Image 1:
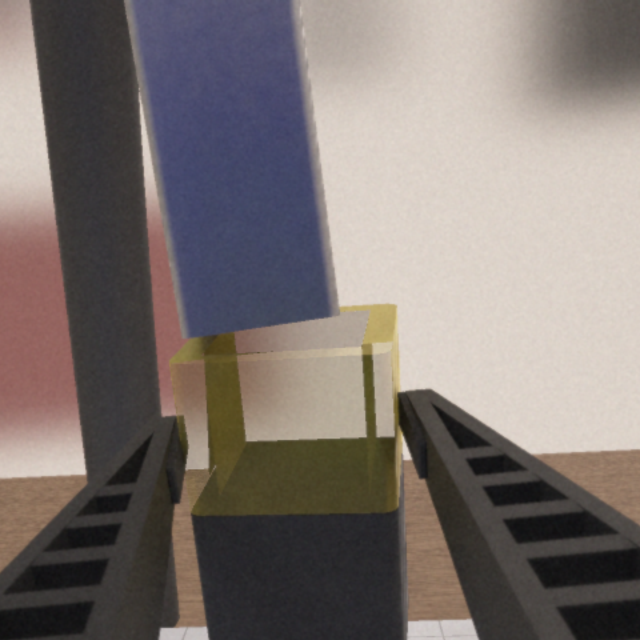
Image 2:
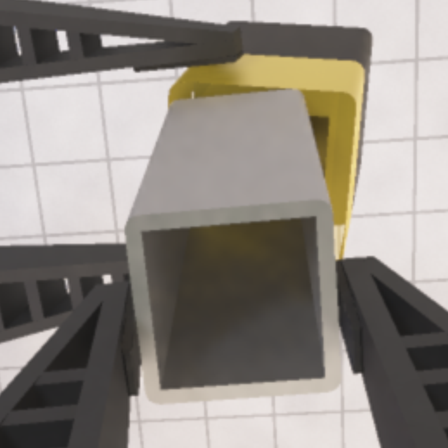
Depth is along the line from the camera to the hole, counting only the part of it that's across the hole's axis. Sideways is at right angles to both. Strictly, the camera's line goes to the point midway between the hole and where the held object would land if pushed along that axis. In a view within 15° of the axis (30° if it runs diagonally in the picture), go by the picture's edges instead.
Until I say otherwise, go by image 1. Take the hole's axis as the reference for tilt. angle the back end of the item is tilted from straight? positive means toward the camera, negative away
-9°
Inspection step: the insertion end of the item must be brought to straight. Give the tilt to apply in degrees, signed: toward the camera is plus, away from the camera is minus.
-9°
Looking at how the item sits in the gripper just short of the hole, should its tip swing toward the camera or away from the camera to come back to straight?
Its tip should swing 9° away from the camera.
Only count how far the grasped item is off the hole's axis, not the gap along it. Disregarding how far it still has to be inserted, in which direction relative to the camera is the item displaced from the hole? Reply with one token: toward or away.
toward
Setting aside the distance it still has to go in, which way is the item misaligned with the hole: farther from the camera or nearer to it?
Nearer
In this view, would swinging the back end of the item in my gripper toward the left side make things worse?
Yes
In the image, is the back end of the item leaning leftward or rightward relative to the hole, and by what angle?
Leftward, 3°
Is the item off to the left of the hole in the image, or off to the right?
It's off to the left.
